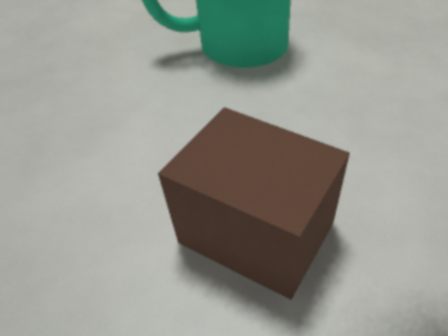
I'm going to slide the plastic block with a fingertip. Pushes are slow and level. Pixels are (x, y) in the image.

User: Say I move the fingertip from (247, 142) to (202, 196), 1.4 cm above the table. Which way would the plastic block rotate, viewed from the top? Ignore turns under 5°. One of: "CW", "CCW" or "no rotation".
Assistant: CCW
